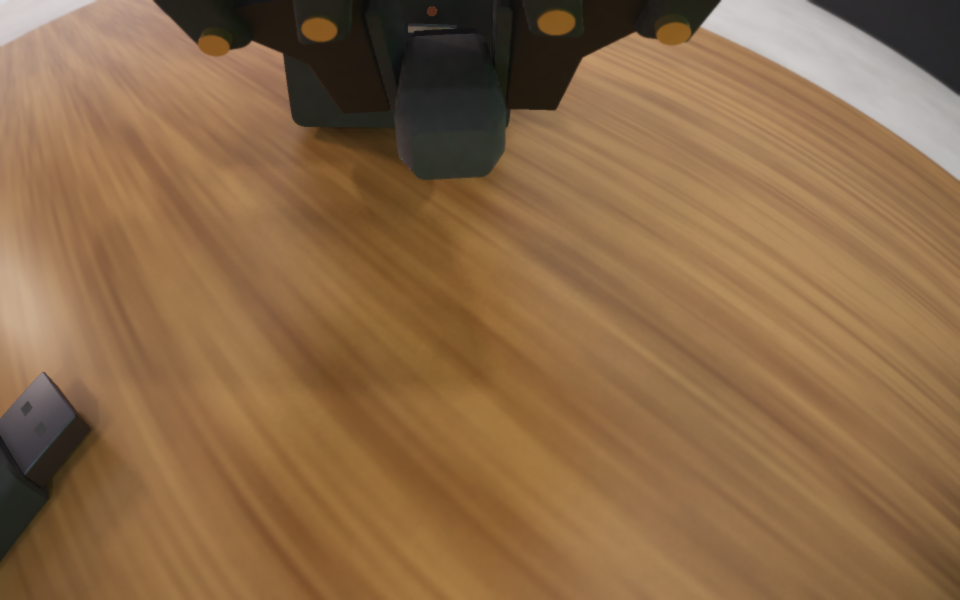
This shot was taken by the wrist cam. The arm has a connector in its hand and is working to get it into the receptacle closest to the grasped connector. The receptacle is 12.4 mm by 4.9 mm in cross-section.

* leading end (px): (445, 39)
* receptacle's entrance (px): (431, 35)
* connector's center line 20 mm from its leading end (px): (447, 75)
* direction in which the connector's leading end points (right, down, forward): [-0.08, -0.73, 0.68]
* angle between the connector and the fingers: 59.5°
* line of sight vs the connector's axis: 17.6°
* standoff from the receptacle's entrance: 2.6 mm
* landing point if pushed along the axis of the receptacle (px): (445, 35)
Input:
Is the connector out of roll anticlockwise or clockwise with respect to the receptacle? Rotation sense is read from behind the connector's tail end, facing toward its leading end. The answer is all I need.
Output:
anticlockwise
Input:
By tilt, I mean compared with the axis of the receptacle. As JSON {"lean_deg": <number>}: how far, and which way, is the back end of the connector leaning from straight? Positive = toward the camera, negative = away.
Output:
{"lean_deg": 3.0}
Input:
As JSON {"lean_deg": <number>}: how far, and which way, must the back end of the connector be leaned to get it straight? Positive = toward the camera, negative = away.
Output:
{"lean_deg": -3.0}
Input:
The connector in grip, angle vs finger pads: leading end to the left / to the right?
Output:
left
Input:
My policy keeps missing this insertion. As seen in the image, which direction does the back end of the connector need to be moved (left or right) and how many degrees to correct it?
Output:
Left, 3.9 degrees
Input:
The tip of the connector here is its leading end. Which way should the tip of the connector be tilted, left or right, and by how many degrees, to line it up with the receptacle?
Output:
Right, 3.9 degrees
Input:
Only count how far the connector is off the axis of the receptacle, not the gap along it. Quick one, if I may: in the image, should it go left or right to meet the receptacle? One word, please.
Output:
left
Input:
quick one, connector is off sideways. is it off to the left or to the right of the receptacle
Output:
to the right
